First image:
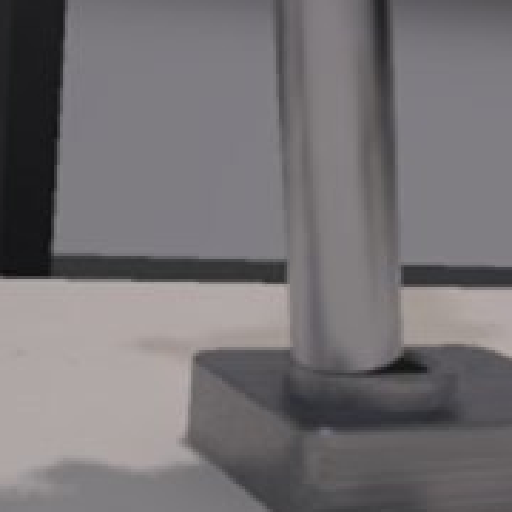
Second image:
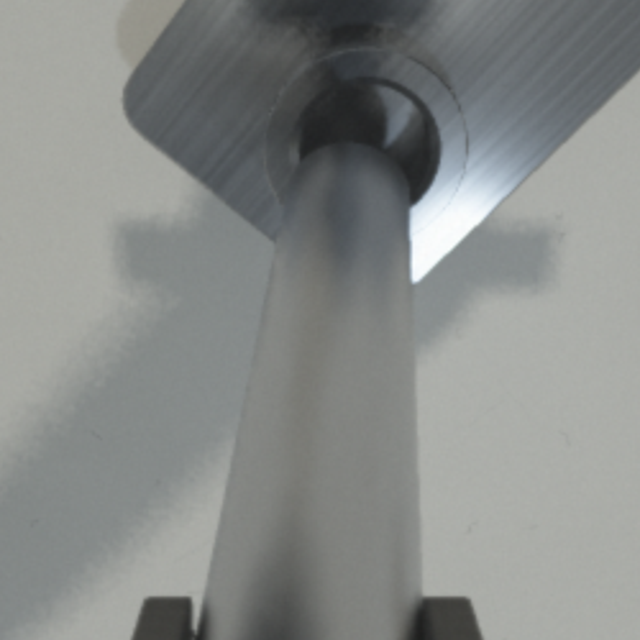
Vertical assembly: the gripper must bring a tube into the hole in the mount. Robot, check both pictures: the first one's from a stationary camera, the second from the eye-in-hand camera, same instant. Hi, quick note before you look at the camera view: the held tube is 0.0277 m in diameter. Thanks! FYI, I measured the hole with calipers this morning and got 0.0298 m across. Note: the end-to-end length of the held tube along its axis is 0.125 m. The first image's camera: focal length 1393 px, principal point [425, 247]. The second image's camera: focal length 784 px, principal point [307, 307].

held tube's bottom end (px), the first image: [347, 351]
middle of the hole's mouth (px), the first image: [374, 359]
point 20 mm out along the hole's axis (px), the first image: [380, 281]
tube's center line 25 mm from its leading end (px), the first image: [343, 255]
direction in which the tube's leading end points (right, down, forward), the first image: [0.02, 0.96, 0.29]
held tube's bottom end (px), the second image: [348, 198]
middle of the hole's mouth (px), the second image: [364, 154]
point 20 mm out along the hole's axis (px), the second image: [367, 183]
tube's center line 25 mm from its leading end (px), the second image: [342, 263]
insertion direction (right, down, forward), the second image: [0.04, -0.46, 0.89]
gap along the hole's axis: 2.9 mm
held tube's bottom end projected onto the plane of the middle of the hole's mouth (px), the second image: [348, 194]
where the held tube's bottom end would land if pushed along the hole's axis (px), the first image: [346, 363]
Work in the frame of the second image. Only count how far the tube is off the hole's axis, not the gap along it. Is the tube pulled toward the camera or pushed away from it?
pushed
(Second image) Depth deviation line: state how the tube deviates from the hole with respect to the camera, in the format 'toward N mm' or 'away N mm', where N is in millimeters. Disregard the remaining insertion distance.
away 9.1 mm
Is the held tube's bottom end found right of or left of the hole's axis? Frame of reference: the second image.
left
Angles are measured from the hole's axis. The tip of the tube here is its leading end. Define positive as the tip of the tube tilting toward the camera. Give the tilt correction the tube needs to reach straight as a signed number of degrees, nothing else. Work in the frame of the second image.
-11
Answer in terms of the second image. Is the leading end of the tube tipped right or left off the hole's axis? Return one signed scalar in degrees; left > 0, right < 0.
-3
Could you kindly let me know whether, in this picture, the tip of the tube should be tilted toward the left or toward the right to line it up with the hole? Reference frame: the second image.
The tip should be tilted toward the left.
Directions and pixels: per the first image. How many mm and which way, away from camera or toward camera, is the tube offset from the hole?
7.3 mm toward the camera.
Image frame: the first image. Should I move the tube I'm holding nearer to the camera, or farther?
I should move it farther.
